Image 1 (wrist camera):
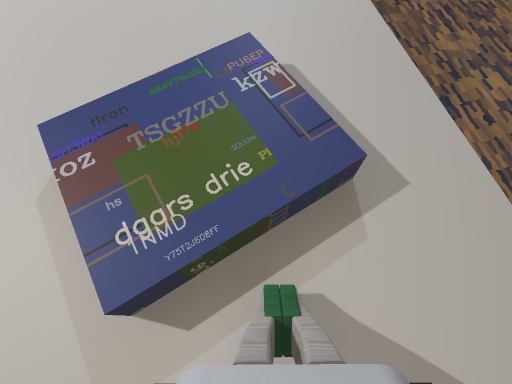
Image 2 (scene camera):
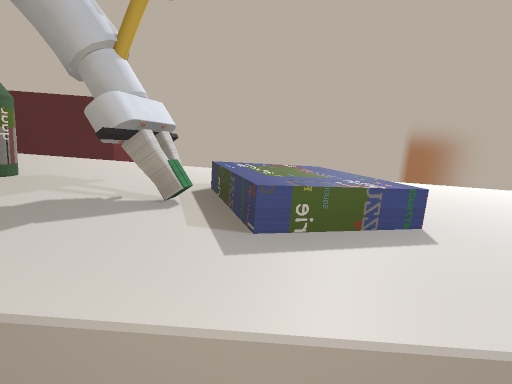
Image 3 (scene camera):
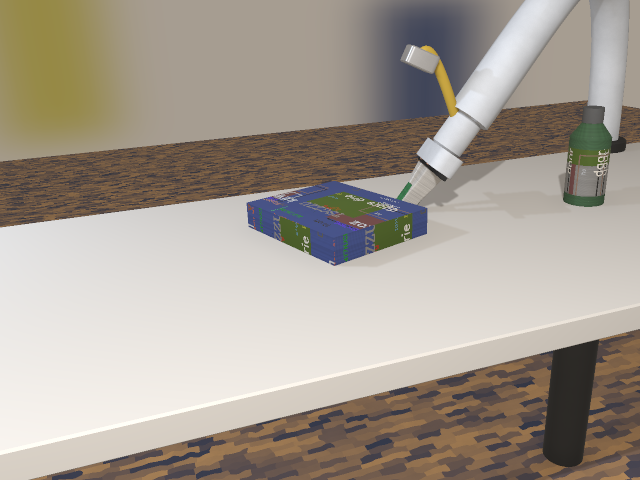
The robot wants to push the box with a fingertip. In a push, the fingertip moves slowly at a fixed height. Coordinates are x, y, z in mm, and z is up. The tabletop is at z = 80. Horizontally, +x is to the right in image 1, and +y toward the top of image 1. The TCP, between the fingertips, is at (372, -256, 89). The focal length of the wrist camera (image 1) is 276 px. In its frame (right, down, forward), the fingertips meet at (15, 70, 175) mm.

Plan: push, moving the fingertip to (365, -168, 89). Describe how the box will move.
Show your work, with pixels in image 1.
The push goes from (279, 302) to (266, 179).
In image 1, it goes mostly up.
The center of mass is at (199, 152). Projected to the push's height, it's at (201, 158).
The push's line passes right of the center of mass.
Pushing up, right of the center of mass, turns it counterclockwise.
Answer: It slides, and turns counterclockwise by about 15° (seen from above).
